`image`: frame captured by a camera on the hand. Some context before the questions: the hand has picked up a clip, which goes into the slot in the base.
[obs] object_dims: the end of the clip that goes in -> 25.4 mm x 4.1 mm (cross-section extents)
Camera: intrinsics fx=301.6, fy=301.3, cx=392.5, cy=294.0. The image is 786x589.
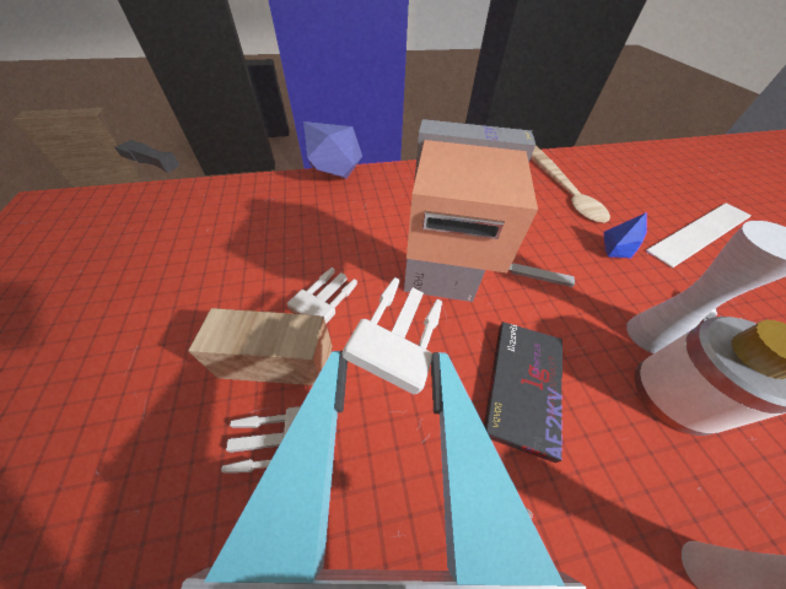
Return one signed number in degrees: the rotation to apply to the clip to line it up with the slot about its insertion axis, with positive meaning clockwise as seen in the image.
-15
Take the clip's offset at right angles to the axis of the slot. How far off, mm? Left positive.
15 mm
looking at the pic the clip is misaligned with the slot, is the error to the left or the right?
to the left
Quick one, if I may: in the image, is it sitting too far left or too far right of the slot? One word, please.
left
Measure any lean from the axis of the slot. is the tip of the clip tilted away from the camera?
yes
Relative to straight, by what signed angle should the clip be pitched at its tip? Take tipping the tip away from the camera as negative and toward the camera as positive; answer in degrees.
+9°
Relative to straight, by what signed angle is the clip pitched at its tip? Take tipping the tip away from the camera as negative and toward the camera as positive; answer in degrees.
-9°
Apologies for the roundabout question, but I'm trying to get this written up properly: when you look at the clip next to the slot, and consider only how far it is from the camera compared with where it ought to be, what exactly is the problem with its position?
It's too far from the camera
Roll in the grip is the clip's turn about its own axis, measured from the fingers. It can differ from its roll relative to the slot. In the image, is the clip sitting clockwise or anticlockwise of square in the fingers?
clockwise
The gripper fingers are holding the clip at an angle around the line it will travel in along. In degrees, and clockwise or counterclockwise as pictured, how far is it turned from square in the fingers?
18 degrees, clockwise
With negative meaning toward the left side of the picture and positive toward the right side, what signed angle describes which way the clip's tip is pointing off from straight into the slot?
+10°
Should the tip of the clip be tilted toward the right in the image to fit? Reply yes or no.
no
